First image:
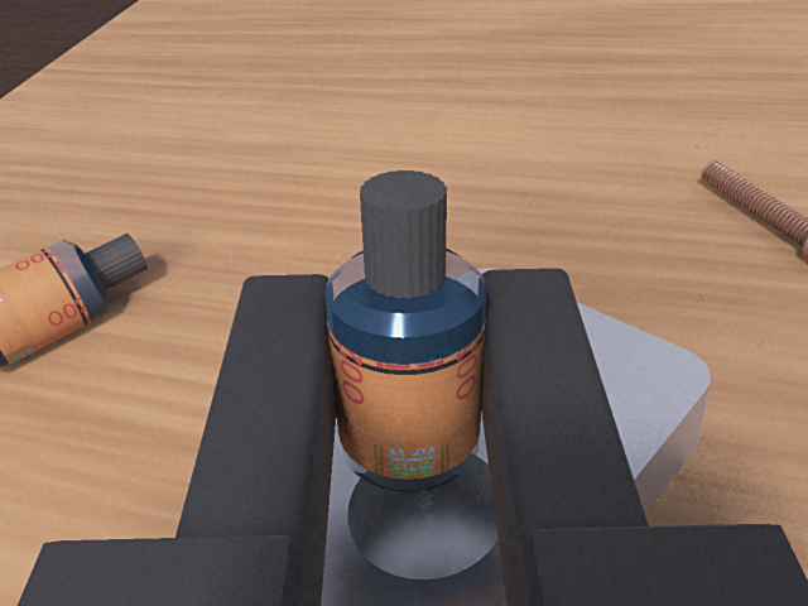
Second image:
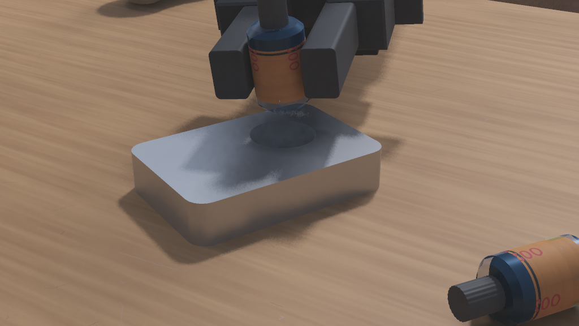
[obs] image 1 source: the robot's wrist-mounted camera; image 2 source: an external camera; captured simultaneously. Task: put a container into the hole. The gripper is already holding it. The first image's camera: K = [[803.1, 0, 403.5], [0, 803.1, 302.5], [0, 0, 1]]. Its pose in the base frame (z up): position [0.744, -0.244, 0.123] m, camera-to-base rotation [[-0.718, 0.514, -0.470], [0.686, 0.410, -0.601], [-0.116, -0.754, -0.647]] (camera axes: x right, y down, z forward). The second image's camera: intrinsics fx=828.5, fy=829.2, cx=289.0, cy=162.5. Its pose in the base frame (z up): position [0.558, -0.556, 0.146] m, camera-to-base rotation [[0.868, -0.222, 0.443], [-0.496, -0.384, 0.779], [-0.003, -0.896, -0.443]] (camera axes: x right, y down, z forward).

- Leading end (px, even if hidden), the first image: (409, 447)
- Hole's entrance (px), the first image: (426, 506)
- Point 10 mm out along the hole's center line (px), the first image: (420, 467)
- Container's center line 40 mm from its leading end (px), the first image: (403, 210)
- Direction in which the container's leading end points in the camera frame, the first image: [0.02, 0.81, 0.58]
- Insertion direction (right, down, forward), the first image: [0.12, 0.75, 0.65]
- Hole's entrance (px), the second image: (282, 134)
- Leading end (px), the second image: (284, 102)
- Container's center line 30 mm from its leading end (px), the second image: (274, 26)
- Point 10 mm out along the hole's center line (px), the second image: (282, 109)
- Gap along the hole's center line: 13.5 mm
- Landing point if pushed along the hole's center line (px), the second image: (285, 135)
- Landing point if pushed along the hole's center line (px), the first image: (419, 501)
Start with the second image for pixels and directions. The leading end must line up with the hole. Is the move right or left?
Left
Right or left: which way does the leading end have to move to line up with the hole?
Left
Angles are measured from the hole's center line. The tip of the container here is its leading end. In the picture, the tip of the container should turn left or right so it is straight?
left
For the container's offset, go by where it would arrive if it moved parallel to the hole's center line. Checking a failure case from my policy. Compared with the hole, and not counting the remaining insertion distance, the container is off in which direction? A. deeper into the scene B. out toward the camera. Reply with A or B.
B
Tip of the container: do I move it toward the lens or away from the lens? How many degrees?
Toward the lens, 4°
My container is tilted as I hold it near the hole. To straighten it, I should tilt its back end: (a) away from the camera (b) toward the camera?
a
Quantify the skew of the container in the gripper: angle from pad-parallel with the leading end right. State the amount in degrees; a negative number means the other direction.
0
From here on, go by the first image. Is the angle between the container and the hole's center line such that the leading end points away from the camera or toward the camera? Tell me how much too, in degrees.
Toward, 4°
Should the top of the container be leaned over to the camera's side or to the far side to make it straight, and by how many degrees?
To the camera's side, 4 degrees.
